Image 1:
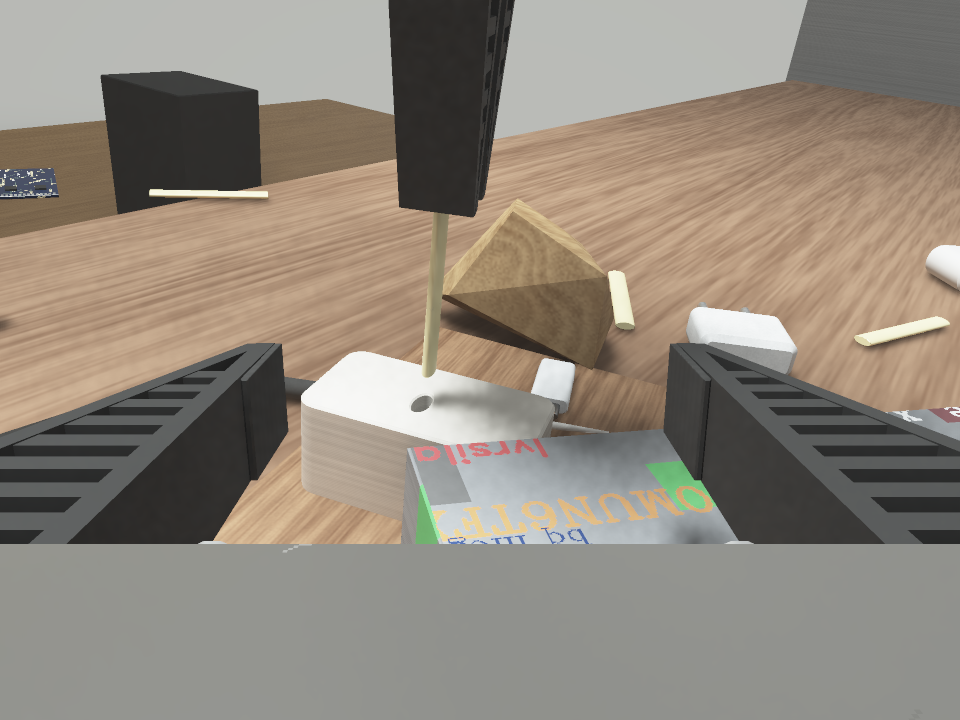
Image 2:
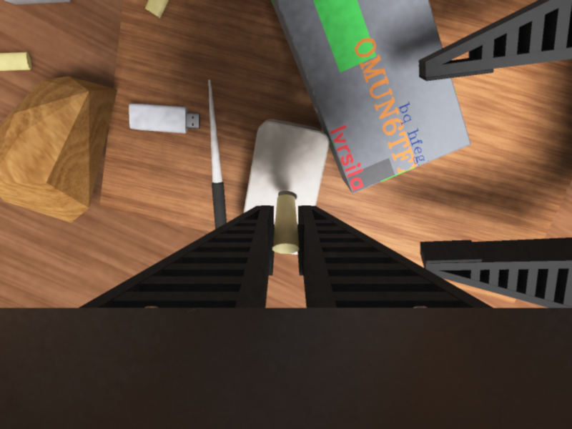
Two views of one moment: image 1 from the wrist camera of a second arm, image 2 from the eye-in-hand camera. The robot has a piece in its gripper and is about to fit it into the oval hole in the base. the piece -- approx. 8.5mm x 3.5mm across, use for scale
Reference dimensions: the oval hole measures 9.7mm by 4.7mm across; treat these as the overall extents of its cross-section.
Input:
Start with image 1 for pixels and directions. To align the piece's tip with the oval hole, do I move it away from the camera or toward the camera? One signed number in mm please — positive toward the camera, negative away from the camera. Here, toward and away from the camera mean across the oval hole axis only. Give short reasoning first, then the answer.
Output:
Image 1: leading end at [428, 370], oval hole at [421, 402]
Image 2: leading end at [286, 198], oval hole at [287, 195]
Let g be the gap along the axis, d the offset away from image 1's camera, and s the offset to the right in image 1
s ≈ 1.2 mm
In image 1 it looks 8.4 mm out along the axis: 0.86 g + 0.52 d = 8.4
In image 2 it looks -0.8 mm across the axis (right is positive): -0.99 d - 0.14 s = -0.8
Solving: g = 9.4 mm, d = 0.6 mm
=> 0.6

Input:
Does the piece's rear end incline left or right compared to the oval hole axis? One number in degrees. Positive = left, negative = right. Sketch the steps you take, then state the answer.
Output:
Leading end at [428, 370]
30 mm back along its center line: [437, 263]
If it were straight, that would be at [437, 263]
The difference has a component of 0.0 px right
At about 4.1 px/mm, that's 0.0 / 4.1 = 0.0 mm
Its rear end leans asin(0.0 / 30) = 0° that way
=> 0
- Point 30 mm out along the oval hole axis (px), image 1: [429, 299]
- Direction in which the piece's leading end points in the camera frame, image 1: [-0.10, 0.88, 0.46]
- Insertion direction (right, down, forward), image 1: [-0.10, 0.88, 0.46]
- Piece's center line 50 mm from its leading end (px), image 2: [286, 233]
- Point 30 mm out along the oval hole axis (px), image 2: [287, 212]
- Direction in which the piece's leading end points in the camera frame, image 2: [0.00, -0.28, 0.96]
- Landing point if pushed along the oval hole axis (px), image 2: [286, 193]
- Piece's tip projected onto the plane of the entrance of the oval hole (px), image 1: [426, 401]

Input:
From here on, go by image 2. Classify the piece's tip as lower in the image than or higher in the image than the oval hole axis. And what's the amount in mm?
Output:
Higher, 1.1 mm
